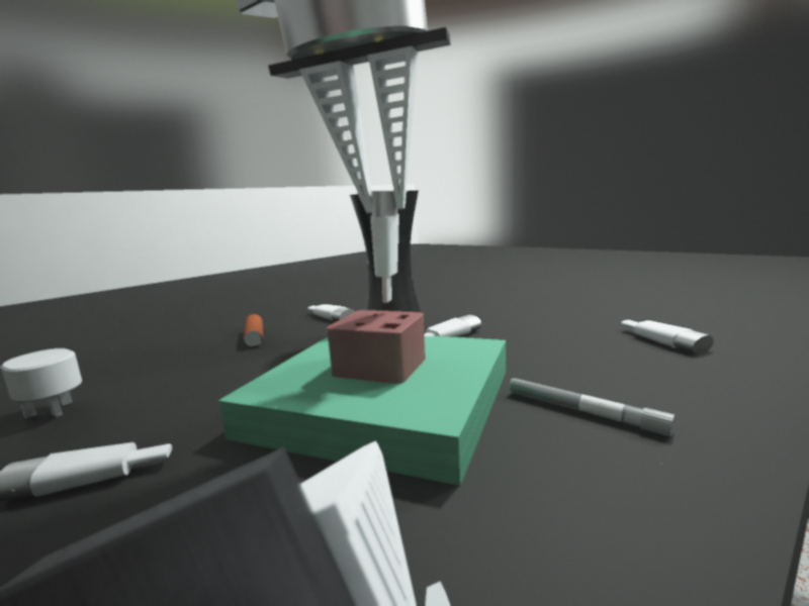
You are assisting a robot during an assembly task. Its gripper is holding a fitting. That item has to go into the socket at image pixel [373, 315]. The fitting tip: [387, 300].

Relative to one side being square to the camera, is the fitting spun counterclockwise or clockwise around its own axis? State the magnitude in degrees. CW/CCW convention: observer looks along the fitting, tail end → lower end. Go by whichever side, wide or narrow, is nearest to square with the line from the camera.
Unclear from this view: somewhere between 38° clockwise and 6° clockwise. A closer look or another angle would help.

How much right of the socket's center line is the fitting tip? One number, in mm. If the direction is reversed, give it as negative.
10

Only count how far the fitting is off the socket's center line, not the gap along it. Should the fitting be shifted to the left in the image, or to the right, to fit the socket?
It should be shifted to the left.

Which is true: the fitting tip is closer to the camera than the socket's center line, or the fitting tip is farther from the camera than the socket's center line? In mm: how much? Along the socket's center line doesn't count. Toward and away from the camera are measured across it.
Hard to tell from this view: probably between 0 mm and 13 mm farther. I'd look again from closer, or from another side.

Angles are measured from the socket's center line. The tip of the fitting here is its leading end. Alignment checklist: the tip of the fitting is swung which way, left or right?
left

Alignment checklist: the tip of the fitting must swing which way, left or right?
right

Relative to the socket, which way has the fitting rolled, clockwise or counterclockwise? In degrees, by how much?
Unclear from this view: probably between 5° clockwise and 27° counterclockwise. A closer look or another angle would help.

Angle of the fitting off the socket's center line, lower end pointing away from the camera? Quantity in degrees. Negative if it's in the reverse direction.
3

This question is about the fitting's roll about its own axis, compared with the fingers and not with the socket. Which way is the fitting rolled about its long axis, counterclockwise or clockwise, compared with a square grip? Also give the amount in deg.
Can't tell exactly from this view: probably between 26° clockwise and 6° counterclockwise. I'd look again from closer, or from another side.

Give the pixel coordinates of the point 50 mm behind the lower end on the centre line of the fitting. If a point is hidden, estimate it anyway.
[385, 229]

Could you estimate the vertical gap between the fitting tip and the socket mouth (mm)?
9 mm

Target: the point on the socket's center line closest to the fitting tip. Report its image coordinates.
[372, 303]

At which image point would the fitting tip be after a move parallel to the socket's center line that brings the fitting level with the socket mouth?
[387, 312]
